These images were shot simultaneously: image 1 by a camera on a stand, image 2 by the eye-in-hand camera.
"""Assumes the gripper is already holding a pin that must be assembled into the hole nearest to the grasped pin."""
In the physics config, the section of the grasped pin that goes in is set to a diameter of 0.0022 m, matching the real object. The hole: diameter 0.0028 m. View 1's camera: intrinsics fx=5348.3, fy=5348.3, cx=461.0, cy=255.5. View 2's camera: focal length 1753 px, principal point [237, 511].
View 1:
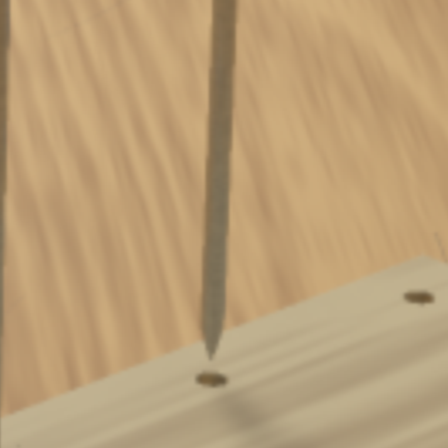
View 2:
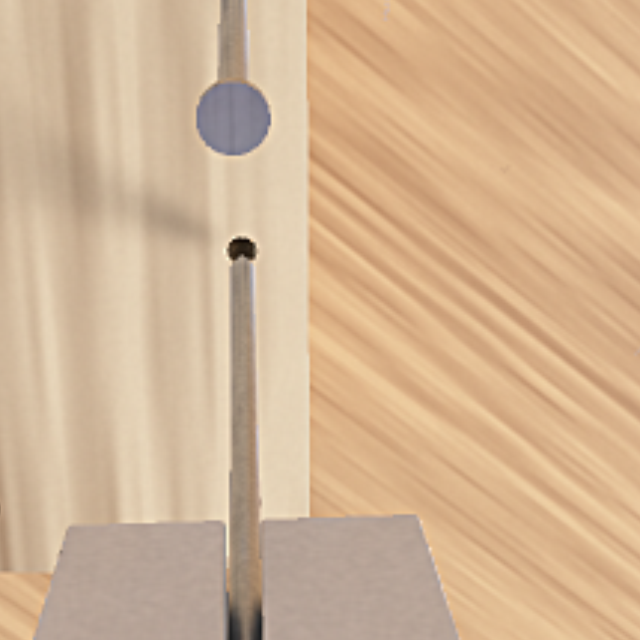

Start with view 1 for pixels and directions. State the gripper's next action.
It's lined up and straight, so push it straight in.
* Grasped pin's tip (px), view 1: [210, 359]
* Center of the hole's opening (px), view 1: [212, 379]
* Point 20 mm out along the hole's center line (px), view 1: [220, 171]
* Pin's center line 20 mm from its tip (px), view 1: [219, 151]
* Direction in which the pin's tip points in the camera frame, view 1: [-0.05, 0.92, 0.39]
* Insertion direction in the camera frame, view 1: [-0.05, 0.92, 0.39]
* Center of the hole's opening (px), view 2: [241, 251]
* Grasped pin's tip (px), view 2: [242, 256]
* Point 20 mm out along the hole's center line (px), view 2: [241, 328]
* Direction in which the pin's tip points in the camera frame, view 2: [0.00, -0.47, 0.88]
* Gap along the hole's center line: 1.9 mm
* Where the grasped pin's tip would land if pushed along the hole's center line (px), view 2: [242, 250]
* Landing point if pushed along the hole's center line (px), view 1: [210, 379]
